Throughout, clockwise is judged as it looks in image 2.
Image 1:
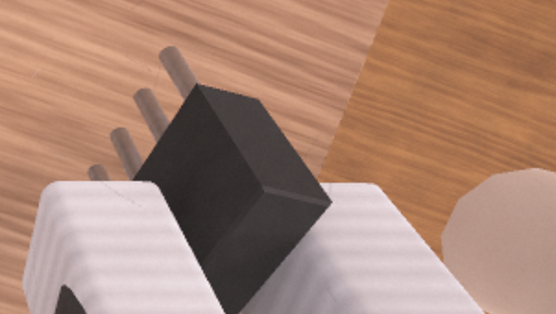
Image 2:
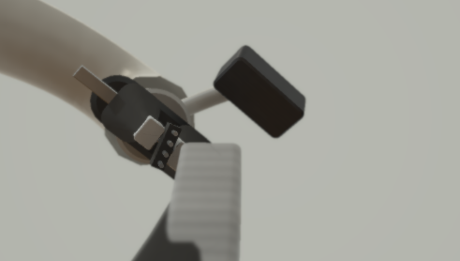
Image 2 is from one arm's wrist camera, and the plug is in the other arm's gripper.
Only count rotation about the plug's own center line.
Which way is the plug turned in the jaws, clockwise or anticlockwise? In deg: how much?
anticlockwise, 15 degrees
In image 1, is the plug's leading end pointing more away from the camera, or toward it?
away
